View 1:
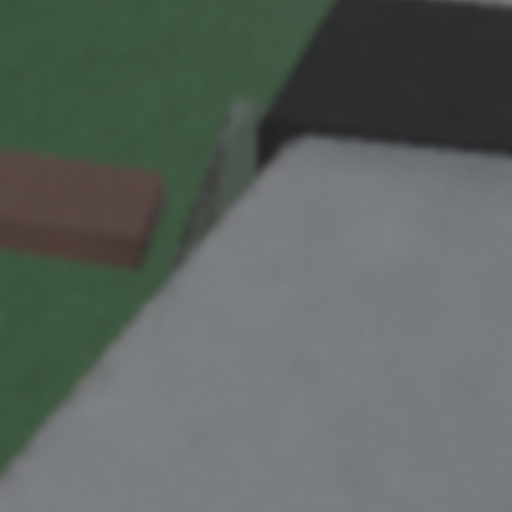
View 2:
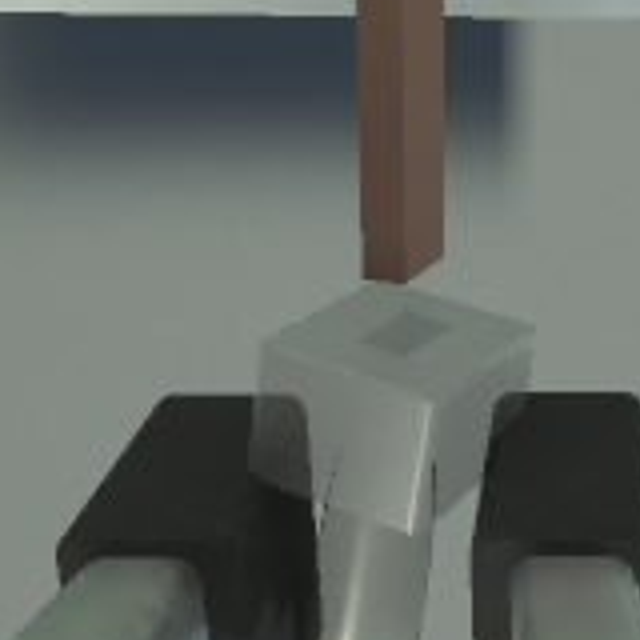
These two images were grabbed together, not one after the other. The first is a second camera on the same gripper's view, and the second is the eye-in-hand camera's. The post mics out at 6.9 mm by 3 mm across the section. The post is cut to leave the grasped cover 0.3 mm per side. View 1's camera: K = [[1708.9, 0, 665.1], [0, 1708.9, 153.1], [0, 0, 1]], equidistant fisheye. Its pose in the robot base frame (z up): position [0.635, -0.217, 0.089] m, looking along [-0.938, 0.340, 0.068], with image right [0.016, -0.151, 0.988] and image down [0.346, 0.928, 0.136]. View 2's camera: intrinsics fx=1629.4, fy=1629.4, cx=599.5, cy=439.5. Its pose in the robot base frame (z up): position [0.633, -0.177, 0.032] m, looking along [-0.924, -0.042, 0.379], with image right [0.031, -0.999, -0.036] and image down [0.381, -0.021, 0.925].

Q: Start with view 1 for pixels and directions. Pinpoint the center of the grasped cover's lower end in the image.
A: [194, 240]
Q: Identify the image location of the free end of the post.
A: [152, 221]
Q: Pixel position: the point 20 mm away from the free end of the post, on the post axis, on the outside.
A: [439, 262]
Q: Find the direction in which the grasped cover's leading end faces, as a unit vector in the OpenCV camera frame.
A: [-0.95, -0.26, -0.15]
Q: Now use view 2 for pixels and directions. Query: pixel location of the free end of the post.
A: [404, 267]
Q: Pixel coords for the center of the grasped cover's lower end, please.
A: [406, 333]
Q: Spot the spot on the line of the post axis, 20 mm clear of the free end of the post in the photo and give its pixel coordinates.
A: [407, 542]
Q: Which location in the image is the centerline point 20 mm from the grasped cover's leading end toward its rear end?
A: [367, 597]
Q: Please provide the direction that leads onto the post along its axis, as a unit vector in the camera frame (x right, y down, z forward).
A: [0.04, -0.92, -0.38]
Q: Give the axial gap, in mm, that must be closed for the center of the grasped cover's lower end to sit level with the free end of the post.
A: 3.6 mm
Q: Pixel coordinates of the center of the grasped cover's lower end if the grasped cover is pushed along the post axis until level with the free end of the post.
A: [405, 279]
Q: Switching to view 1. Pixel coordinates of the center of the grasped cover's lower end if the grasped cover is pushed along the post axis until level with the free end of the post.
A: [142, 232]
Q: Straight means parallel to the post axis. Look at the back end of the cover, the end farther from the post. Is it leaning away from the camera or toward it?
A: Away
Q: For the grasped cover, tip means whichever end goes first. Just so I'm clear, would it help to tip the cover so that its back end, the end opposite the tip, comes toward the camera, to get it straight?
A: Yes
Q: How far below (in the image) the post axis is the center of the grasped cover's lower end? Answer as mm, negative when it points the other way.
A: 0.8
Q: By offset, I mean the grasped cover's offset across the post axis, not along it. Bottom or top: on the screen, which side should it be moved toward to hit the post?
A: top
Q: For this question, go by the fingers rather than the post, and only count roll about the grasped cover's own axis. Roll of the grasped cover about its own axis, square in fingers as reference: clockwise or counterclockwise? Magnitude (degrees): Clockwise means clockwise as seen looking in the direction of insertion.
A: Counterclockwise, 20 degrees
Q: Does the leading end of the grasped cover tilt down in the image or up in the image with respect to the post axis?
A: Up
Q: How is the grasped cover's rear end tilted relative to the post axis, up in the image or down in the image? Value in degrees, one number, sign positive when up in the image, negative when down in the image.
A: -7
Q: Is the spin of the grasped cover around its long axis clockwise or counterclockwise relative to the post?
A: Counterclockwise
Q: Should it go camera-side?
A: No.
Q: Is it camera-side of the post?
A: Yes.
